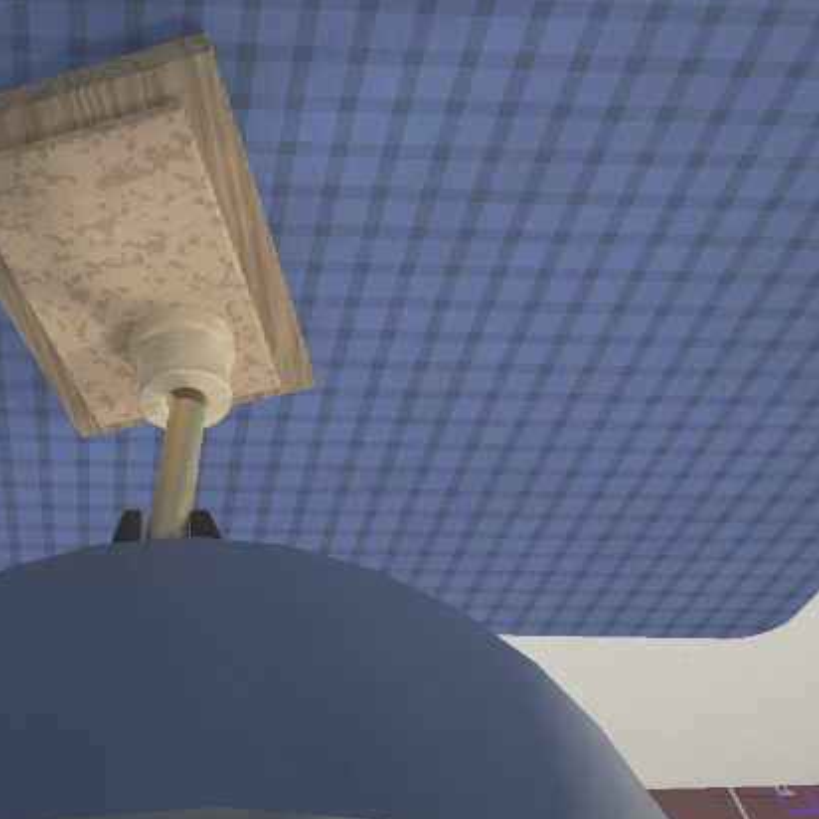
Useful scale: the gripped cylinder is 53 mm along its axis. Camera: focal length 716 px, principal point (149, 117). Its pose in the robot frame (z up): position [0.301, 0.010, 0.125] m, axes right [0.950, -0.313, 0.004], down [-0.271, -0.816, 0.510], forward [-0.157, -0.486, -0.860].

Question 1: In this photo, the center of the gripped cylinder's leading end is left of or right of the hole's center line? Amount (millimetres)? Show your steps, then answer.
Leading end at (187, 411), hole at (185, 402)
Gap along the axis ≈ 5.5 mm
Pushed straight in, it lands at (186, 390)
Its miss has a component of 1.7 px right
Scale that way ≈ 4.52 px/mm
Offset = 1.7 / 4.52 = 0.4 mm
So: 0.4 mm right
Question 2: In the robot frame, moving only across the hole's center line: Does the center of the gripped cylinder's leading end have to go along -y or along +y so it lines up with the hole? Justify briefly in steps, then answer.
Move right ≈ -0.4 mm, along [0.97, -0.25, 0.00]
Move farther from the camera ≈ 4.2 mm, along [-0.25, -0.97, 0.00]
y: -0.4 × -0.25 + 4.2 × -0.97 = -4.0 mm
So: -y
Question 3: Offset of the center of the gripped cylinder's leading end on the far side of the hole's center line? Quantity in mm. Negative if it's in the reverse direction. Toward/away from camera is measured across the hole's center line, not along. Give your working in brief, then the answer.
Leading end at (187, 411), hole at (185, 402)
Gap along the axis ≈ 5.5 mm
Pushed straight in, it lands at (186, 390)
Its miss has a component of 12.5 px closer to the camera
Scale that way ≈ 2.98 px/mm
Offset = 12.5 / 2.98 = 4.2 mm
So: -4.2
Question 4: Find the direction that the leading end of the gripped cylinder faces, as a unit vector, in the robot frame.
[0.15, -0.12, -0.98]
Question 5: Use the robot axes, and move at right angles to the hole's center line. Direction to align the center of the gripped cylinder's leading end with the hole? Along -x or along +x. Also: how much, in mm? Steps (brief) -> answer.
Move right ≈ -0.4 mm, along [0.97, -0.25, 0.00]
Move farther from the camera ≈ 4.2 mm, along [-0.25, -0.97, 0.00]
x: -0.4 × 0.97 + 4.2 × -0.25 = -1.4 mm
So: 1.4 mm -x
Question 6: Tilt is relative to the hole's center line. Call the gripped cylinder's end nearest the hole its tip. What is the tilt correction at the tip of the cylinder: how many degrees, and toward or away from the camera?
4° toward the camera
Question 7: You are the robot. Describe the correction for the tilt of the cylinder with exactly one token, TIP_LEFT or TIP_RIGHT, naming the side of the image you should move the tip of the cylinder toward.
TIP_LEFT
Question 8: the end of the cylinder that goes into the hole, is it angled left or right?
right
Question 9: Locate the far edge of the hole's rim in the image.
(185, 415)
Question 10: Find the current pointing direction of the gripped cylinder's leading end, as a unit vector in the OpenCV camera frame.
[0.18, -0.45, 0.88]
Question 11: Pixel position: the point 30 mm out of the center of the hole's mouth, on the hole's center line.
(192, 539)
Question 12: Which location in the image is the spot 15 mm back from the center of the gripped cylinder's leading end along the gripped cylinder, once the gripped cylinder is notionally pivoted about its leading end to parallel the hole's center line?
(191, 478)
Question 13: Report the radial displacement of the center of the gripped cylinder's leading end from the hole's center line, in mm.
4.2
